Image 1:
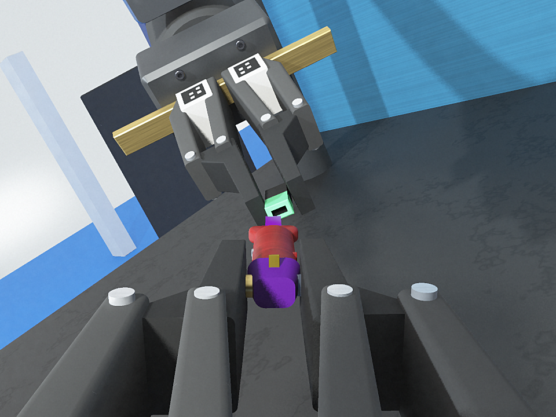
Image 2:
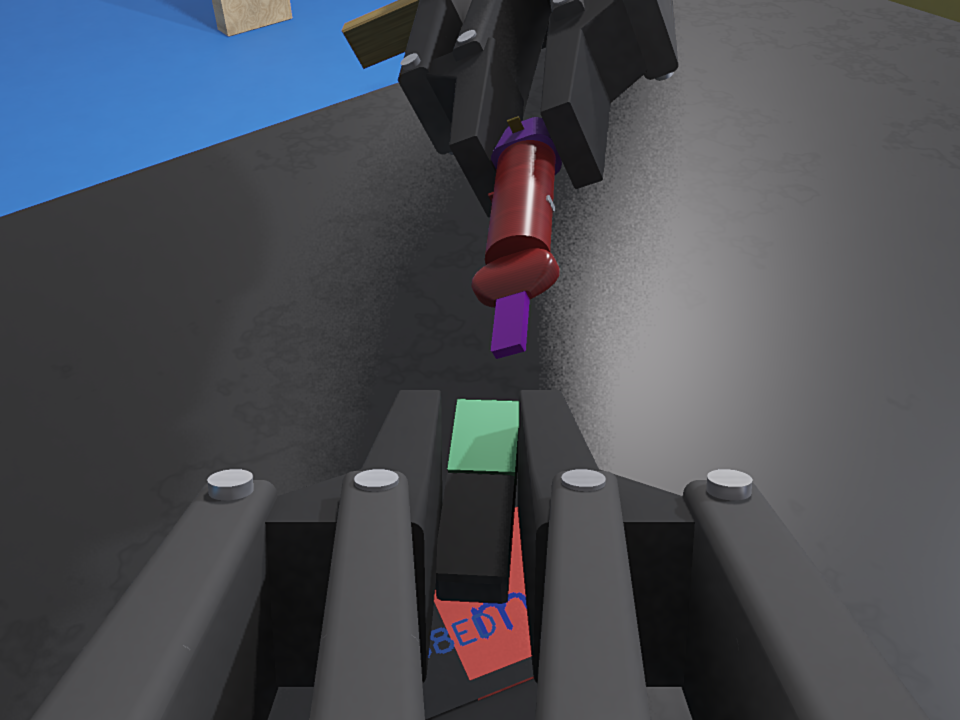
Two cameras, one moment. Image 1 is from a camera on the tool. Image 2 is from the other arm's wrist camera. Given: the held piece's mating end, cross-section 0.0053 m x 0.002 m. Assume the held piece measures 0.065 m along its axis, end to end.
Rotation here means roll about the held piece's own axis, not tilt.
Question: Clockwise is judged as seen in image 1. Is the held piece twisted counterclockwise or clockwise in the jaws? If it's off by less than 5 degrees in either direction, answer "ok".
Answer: ok

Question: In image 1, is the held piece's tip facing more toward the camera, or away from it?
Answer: away

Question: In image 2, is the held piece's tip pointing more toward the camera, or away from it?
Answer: toward
